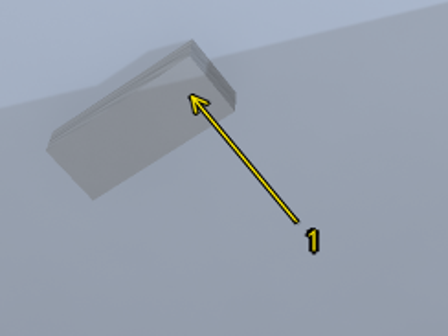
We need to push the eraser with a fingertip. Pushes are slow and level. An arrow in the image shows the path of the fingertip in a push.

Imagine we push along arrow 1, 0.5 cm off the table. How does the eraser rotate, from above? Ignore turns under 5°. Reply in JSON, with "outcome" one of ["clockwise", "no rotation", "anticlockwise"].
{"outcome": "anticlockwise"}

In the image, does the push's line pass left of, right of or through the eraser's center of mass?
Right of it

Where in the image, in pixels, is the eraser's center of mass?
(141, 121)

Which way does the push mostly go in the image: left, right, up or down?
up
